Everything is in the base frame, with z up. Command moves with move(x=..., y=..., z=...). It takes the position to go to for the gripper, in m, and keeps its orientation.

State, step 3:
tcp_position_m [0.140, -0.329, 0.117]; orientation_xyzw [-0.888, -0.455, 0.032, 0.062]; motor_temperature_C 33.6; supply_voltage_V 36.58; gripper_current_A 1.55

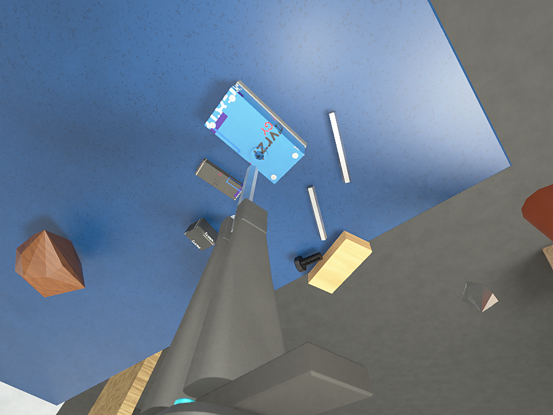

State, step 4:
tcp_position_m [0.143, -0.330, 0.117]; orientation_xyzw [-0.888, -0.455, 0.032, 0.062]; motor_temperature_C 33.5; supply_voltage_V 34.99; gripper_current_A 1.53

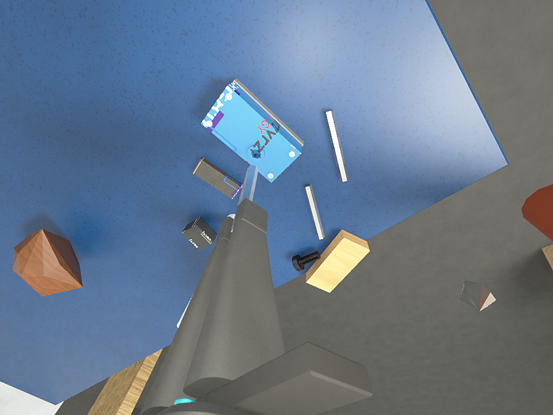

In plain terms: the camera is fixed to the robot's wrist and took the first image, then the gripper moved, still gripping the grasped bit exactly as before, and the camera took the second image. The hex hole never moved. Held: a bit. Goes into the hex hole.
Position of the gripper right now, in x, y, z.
[0.143, -0.330, 0.117]
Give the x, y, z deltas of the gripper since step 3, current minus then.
[0.003, -0.001, 0.000]
